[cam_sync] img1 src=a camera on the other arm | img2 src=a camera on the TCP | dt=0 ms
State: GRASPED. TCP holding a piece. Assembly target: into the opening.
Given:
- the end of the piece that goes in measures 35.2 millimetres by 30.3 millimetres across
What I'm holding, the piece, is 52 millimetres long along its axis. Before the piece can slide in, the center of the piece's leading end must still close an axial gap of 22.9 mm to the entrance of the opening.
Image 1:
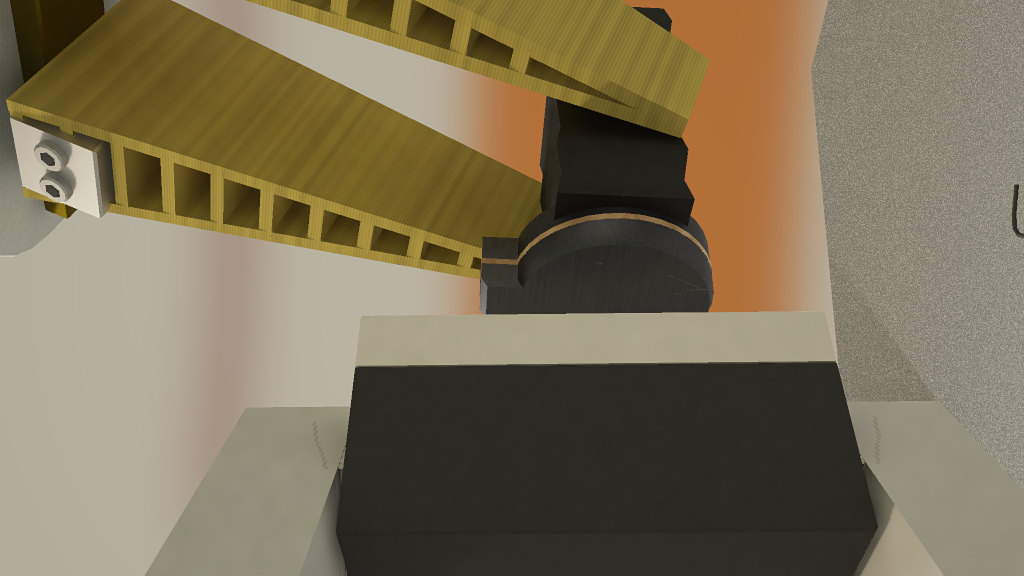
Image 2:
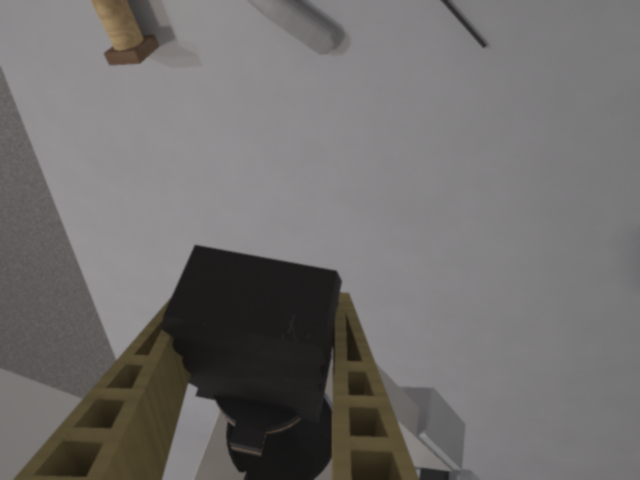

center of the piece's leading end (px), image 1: [612, 307]
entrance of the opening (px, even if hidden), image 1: [584, 416]
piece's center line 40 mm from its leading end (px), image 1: [602, 125]
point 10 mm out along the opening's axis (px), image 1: [581, 356]
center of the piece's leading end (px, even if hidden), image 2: [266, 383]
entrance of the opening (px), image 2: [282, 428]
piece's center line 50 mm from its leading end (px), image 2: [254, 297]
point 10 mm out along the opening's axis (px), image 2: [280, 419]
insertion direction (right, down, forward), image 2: [0.00, 0.60, 0.80]
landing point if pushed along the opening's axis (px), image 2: [273, 407]
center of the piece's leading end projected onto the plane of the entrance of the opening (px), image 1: [623, 437]
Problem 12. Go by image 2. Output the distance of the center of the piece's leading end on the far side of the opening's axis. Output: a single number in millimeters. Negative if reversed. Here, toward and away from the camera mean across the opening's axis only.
7.4
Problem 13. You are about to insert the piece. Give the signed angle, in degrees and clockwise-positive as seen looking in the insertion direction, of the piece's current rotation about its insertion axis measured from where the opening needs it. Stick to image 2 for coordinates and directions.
-4°
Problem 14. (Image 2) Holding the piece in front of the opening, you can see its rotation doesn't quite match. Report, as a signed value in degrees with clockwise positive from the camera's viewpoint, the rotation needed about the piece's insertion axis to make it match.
+4 degrees
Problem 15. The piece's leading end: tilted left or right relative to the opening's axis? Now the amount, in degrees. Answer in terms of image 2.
left, 2°
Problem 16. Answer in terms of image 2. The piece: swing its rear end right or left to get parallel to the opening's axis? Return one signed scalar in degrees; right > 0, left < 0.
-2
